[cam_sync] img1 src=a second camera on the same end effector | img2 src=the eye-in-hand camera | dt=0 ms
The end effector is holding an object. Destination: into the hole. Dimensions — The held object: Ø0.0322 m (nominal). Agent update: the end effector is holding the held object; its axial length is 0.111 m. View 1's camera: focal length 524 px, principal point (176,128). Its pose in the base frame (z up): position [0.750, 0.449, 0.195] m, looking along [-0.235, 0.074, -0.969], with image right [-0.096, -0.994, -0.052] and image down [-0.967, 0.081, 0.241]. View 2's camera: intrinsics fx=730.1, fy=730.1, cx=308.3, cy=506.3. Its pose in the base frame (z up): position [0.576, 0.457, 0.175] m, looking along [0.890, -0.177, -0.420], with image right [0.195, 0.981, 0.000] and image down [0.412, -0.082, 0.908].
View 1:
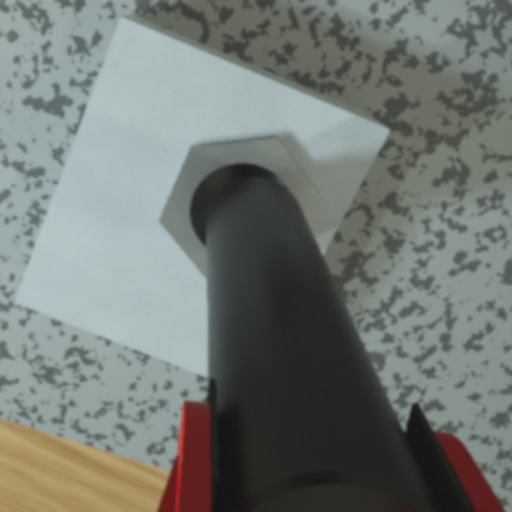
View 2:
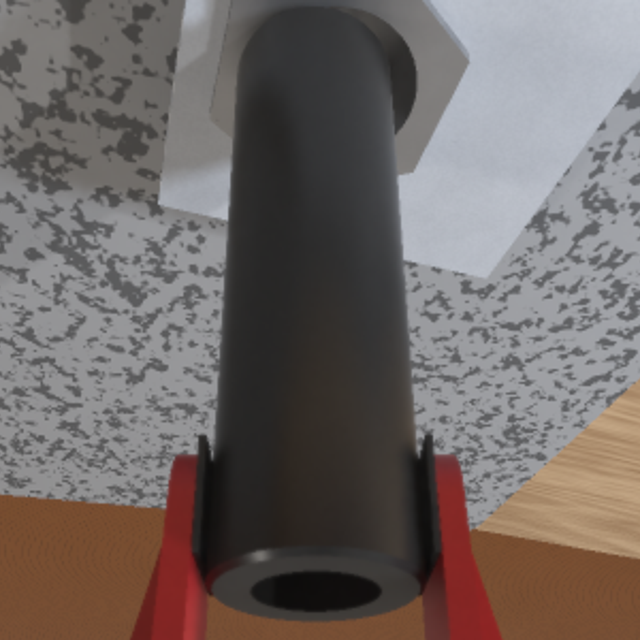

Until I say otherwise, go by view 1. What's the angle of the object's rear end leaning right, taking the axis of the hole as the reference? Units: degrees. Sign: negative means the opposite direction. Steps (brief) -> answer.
Tip at (254,222)
50 mm back along its center line: (273,308)
If it were straight, that would be at (273,308)
The difference has a component of 0.0 px left
At about 4.15 px/mm, that's 0.0 / 4.15 = 0.0 mm
Its rear end leans asin(0.0 / 50) = 0° that way
Answer: 0
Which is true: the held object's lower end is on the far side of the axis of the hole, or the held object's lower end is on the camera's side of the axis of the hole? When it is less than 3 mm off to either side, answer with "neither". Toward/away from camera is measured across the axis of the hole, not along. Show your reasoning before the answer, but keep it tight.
View 1: tip at (254,222), hole at (241,212)
View 2: tip at (313,86), hole at (334,92)
Let g be the gap along the axis, d the offset away from view 1's camera, and s the offset to the right in view 1
s ≈ 3.5 mm
In view 1 it looks 4.0 mm out along the axis: 0.4 g + 0.92 d - 0.02 s = 4.0
In view 2 it looks -1.3 mm out along the axis: 0.58 g - 0.79 d + 0.21 s = -1.3
Solving: g = 1.6 mm, d = 3.7 mm
Answer: far side
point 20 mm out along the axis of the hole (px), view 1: (246,239)
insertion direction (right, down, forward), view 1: [0.05, -0.24, 0.97]
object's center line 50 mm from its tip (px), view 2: (314,269)
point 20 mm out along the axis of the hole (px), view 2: (336,158)
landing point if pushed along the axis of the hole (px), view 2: (313,81)
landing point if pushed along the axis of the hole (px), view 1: (254,220)
